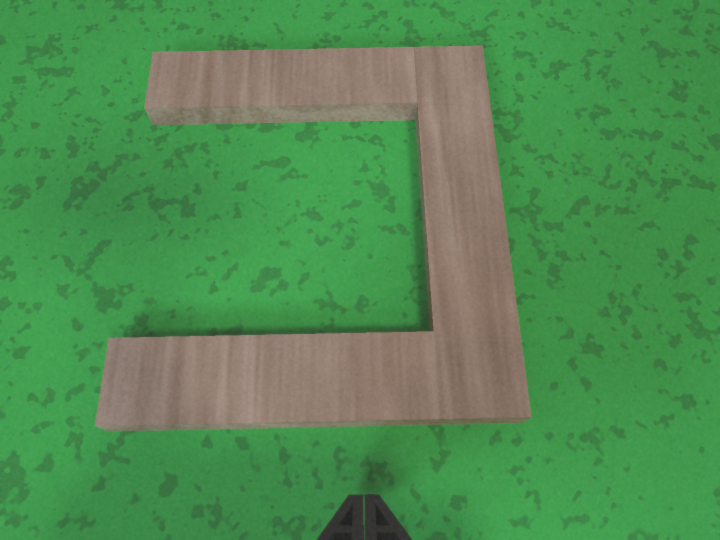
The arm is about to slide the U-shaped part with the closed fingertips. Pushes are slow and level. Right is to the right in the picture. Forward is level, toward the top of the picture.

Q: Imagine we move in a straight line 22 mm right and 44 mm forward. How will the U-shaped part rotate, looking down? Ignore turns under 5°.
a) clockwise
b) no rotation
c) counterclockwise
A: c
